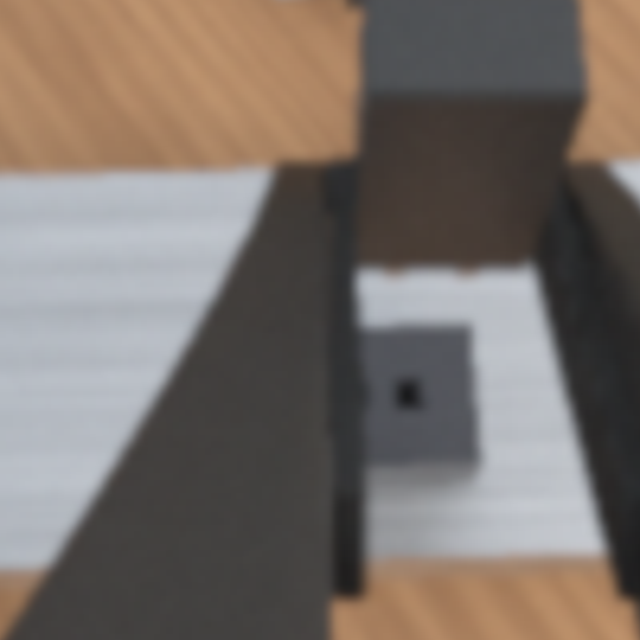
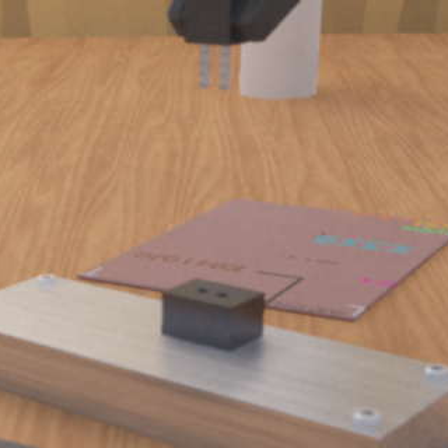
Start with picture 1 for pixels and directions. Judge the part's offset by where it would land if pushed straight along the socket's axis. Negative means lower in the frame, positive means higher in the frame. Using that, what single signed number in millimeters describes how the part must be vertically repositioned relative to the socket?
+1.4 mm
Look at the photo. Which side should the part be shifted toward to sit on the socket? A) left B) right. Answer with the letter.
A
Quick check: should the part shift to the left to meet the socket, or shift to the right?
It should shift to the left.
